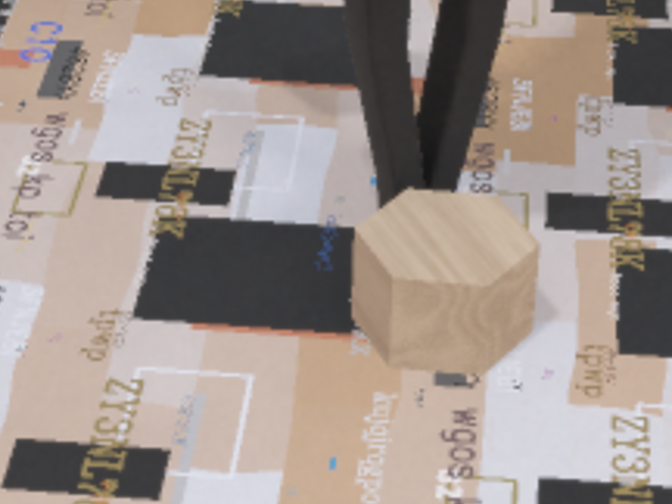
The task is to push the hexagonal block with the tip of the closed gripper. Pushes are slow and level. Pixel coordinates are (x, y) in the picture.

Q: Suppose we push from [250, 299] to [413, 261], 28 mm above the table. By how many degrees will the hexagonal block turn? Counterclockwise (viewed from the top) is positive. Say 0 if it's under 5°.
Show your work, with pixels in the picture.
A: In the picture, it goes mostly right.
The center of mass is at [444, 280]. Projected to the push's height, it's at [445, 254].
The push's line passes through the center of mass.
Pushing right, through the center of mass, slides it with almost no turn.
Answer: 0
